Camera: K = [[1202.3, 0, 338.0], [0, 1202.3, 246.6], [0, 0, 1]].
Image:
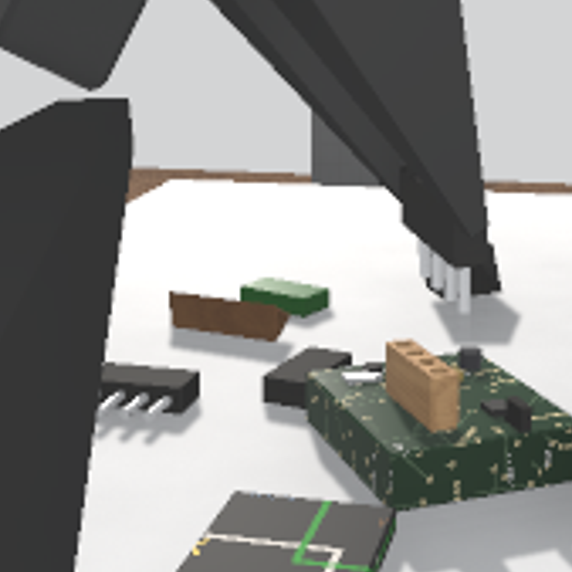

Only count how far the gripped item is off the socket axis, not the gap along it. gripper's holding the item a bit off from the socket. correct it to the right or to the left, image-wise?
to the left
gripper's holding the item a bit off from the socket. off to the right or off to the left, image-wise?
to the right
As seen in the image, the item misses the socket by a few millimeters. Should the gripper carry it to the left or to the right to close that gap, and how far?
To the left, 6 mm
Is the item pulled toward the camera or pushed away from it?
pulled
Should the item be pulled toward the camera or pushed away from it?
pushed
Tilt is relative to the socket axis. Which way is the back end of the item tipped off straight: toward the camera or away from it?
The back end is tipped toward the camera.
